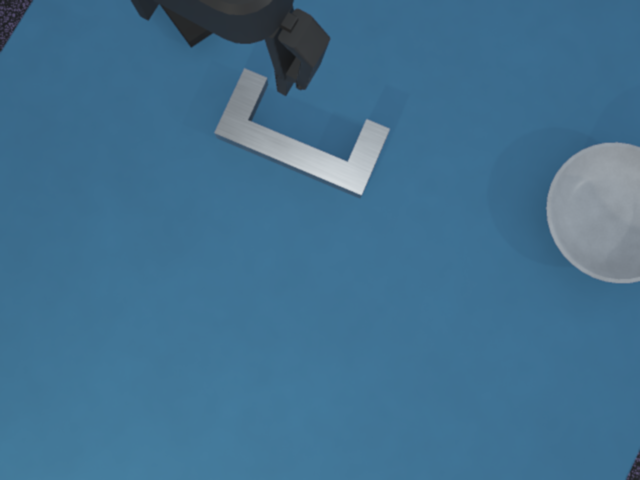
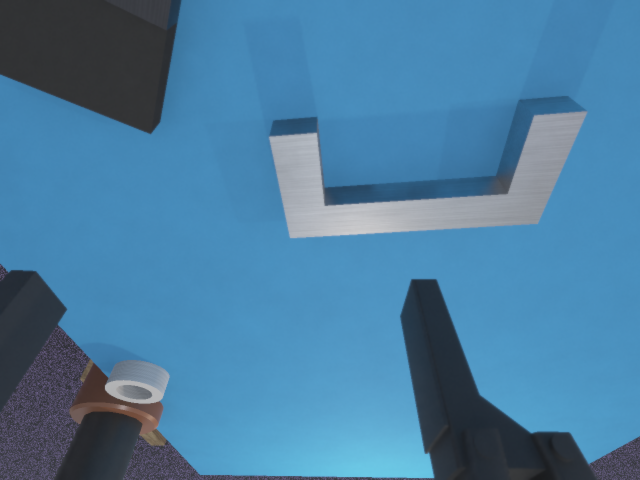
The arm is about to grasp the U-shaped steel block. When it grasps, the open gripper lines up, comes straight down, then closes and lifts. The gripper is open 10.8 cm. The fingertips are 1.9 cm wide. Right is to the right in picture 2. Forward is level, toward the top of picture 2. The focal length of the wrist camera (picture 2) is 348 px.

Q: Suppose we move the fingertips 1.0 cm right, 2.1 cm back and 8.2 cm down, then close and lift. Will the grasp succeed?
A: No

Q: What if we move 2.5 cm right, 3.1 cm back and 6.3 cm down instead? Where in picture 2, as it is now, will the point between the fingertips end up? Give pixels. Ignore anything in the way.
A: [315, 232]

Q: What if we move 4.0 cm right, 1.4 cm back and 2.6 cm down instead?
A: [352, 263]

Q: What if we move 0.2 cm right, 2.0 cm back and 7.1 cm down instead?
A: [268, 203]

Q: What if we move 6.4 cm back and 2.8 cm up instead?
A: [244, 460]
